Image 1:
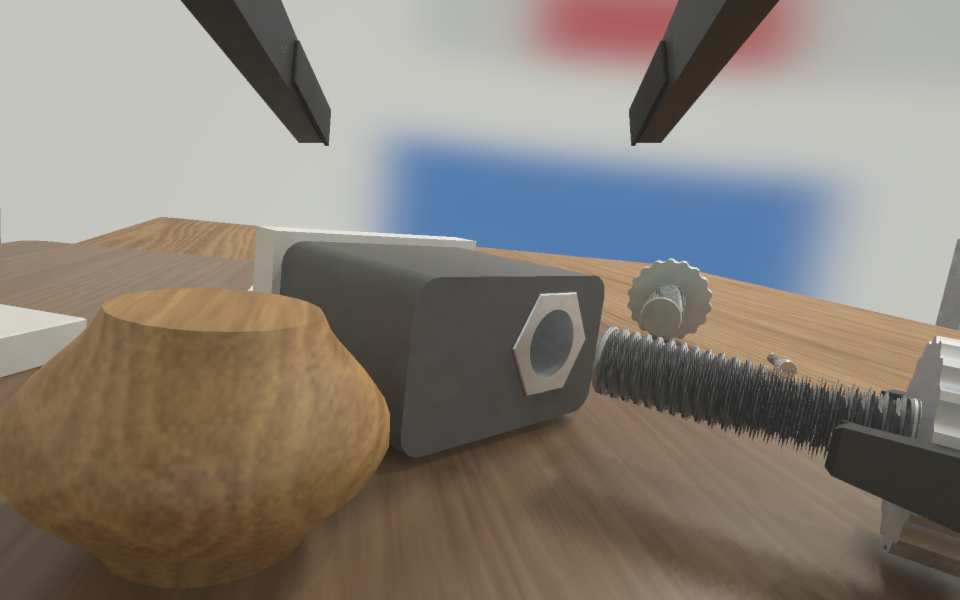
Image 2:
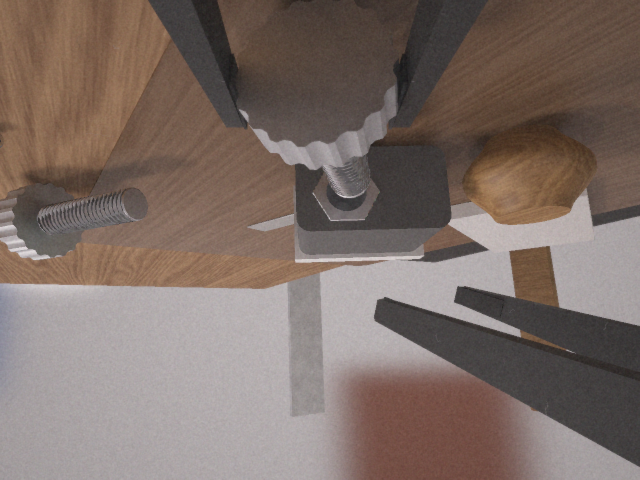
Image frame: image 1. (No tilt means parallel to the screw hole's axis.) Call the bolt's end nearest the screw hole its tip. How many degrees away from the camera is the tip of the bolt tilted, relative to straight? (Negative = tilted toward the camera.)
-13°
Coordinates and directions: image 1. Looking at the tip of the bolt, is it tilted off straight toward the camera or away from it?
Toward
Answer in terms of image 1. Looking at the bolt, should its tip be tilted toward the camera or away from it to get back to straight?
away
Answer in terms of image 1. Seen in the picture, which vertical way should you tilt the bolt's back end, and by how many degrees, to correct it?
Down, 2°
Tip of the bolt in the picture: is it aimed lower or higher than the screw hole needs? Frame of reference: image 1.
lower
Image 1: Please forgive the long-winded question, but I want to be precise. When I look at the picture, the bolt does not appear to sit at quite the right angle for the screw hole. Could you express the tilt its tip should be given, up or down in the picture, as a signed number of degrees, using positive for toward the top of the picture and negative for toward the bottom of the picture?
+2°
